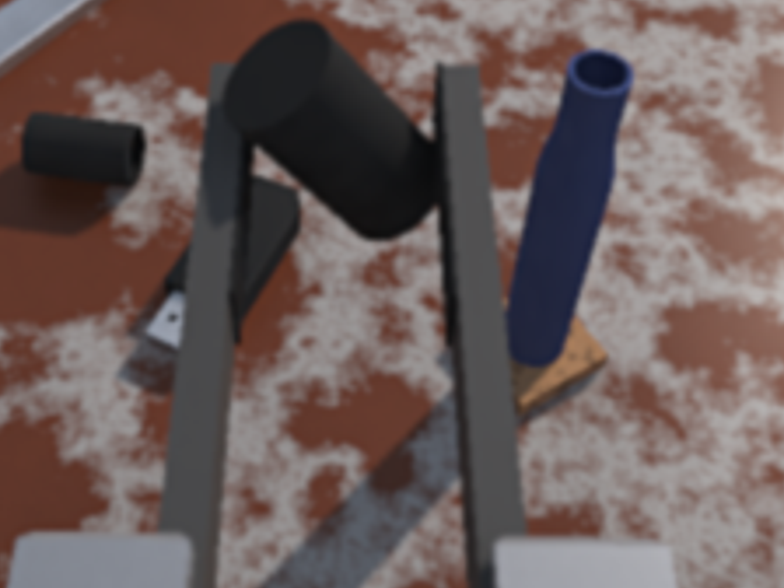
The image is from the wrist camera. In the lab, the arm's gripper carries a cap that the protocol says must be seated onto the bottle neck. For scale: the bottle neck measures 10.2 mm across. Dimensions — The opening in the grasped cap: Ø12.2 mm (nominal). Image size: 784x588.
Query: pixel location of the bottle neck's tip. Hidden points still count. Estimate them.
(600, 71)

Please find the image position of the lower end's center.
(396, 191)

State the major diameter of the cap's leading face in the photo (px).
119

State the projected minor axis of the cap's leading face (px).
81

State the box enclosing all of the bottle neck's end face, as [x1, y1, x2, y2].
[567, 48, 634, 94]

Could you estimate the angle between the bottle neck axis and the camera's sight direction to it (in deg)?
47.9

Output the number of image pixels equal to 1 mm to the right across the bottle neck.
6.7

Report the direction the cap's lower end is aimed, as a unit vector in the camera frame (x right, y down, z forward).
[0.57, 0.49, 0.66]

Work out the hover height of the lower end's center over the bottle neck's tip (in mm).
13

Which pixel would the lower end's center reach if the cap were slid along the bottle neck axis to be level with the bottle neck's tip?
(392, 252)

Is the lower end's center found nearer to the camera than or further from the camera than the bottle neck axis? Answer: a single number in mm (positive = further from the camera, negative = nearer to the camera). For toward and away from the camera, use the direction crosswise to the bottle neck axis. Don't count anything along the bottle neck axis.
-41

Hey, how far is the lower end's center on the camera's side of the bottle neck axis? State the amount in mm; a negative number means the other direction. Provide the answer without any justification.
41

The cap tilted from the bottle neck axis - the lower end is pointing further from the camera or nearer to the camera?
Further

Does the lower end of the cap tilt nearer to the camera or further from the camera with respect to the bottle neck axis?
Further

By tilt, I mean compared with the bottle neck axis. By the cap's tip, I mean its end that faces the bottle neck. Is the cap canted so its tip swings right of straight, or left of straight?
Right

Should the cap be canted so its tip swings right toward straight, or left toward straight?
Left
